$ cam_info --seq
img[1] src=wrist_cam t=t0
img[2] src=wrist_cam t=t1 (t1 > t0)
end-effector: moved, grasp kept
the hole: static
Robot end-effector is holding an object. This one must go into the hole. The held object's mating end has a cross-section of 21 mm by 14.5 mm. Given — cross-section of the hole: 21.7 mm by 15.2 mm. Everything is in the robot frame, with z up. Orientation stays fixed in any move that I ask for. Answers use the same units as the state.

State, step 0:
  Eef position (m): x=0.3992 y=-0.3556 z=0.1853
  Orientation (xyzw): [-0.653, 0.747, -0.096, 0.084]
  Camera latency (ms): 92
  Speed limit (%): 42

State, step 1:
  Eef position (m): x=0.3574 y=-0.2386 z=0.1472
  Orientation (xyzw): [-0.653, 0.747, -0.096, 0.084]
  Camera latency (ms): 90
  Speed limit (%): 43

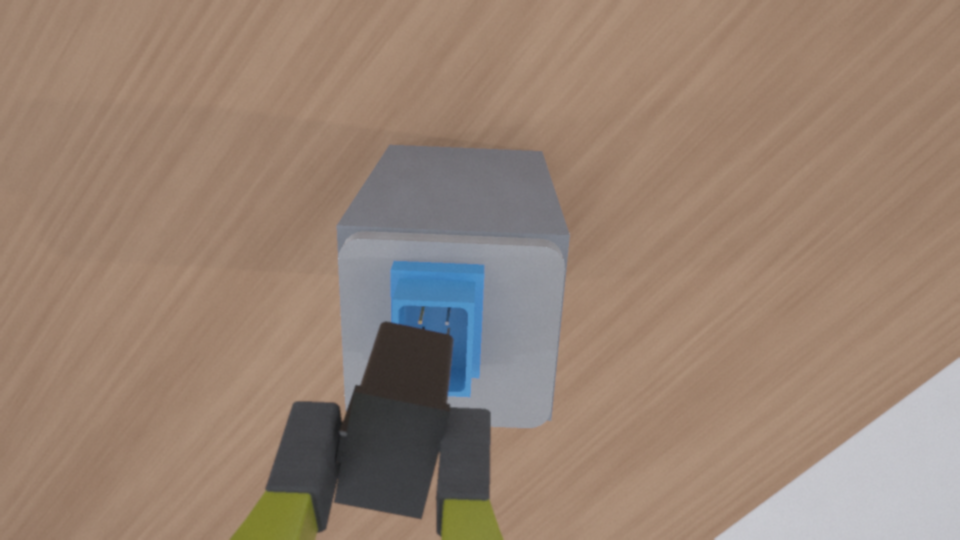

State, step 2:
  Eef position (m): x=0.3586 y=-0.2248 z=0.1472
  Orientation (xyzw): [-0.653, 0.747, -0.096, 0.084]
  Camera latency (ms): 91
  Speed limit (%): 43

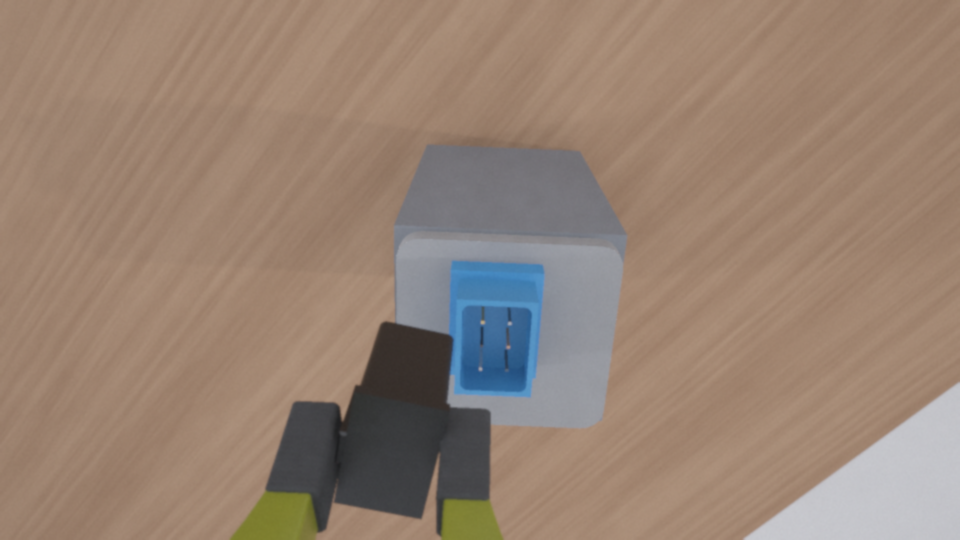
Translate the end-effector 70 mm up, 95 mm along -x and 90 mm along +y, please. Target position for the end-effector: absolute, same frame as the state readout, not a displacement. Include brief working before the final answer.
Now at x=0.3586 y=-0.2248 z=0.1472
Move by x=-0.0950 y=0.0900 z=0.0700
x: 0.3586 - 0.0950 = 0.2636
y: -0.2248 + 0.0900 = -0.1348
z: 0.1472 + 0.0700 = 0.2172
Final answer: x=0.2636 y=-0.1348 z=0.2172
